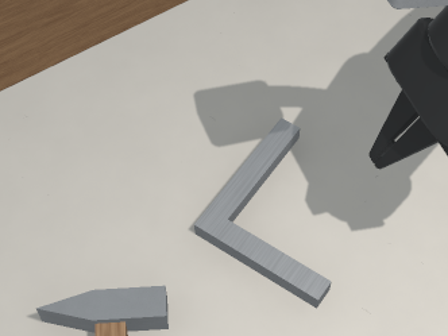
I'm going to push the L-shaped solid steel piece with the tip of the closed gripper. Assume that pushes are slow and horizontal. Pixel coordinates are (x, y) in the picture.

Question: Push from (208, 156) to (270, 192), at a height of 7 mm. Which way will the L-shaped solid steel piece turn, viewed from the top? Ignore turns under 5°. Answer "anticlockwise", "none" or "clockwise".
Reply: clockwise
